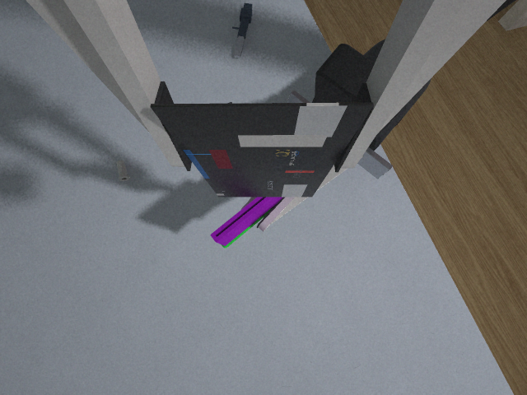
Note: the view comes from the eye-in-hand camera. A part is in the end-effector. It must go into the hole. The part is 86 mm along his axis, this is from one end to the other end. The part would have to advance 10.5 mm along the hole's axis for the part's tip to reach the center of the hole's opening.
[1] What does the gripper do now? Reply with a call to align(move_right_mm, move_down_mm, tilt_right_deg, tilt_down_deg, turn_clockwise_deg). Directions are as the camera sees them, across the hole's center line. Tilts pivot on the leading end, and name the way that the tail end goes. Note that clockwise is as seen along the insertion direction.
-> align(-8.4, 4.3, 1, 0, -40)

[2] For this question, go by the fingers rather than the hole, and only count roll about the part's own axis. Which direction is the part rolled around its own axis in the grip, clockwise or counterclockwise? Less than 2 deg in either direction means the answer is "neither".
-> neither
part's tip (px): [265, 196]
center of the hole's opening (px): [251, 207]
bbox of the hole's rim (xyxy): [216, 181, 284, 235]
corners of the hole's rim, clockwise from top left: [216, 234], [282, 181], [284, 182], [218, 235]
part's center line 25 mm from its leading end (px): [264, 183]
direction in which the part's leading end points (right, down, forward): [0.02, 0.28, 0.96]
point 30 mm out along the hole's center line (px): [248, 194]
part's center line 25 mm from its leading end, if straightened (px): [265, 183]
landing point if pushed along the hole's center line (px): [265, 200]
